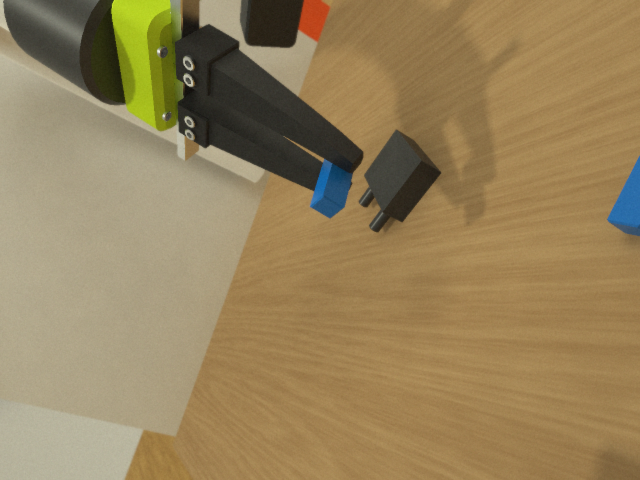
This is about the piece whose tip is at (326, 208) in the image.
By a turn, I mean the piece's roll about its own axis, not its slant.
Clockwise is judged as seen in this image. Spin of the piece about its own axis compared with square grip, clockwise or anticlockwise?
Clockwise

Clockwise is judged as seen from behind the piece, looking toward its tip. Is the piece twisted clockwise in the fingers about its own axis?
No

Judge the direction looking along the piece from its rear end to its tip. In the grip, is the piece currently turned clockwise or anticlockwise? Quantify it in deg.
20° anticlockwise

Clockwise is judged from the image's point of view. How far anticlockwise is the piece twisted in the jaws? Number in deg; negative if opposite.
-20
